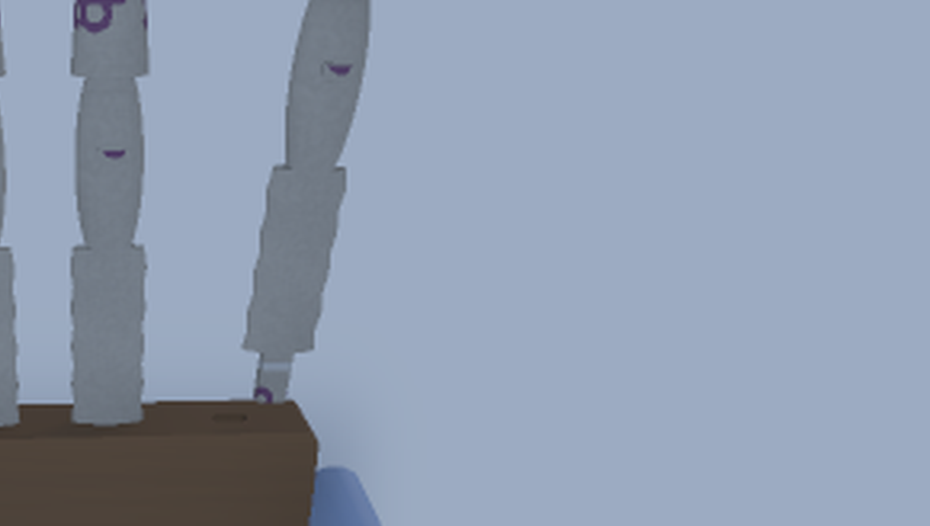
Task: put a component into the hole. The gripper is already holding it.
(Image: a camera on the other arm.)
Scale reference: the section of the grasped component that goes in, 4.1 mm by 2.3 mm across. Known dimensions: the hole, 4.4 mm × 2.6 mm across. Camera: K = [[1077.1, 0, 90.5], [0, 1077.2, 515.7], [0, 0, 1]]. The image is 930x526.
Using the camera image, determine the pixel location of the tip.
(269, 398)
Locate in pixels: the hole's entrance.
(229, 417)
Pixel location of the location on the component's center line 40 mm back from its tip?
(327, 71)
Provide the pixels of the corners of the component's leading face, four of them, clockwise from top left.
(251, 394), (281, 394), (286, 402), (256, 402)
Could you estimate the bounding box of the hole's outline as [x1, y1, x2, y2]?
[212, 413, 246, 421]
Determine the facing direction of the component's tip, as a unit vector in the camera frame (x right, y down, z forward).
[-0.06, 0.82, 0.57]
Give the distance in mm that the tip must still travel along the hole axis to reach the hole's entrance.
3.0 mm
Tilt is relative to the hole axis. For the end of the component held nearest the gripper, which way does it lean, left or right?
right
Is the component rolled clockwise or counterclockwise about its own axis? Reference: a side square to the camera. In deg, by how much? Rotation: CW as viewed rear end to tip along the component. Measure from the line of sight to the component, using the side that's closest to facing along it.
Can't tell exactly from this view: somewhere between 10 deg clockwise and 37 deg counterclockwise. I'd look again from closer, or from another side.
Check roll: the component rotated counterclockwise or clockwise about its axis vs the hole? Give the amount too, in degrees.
Unclear from this view: probably between 30 deg clockwise and 17 deg counterclockwise. A closer look or another angle would help.
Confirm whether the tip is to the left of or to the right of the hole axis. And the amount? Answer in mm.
Right, 4.9 mm
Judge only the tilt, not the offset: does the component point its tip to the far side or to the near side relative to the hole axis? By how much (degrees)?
Far side, 5 deg
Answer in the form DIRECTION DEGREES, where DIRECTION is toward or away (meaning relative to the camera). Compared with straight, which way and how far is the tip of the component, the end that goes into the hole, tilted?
away 5
